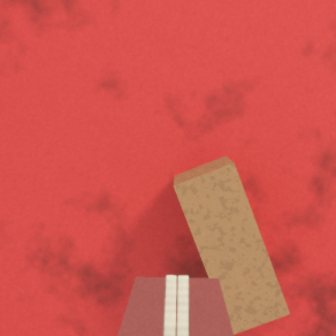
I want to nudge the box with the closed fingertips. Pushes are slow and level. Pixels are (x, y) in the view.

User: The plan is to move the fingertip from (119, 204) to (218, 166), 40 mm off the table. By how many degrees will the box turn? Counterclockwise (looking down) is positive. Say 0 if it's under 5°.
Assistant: -38
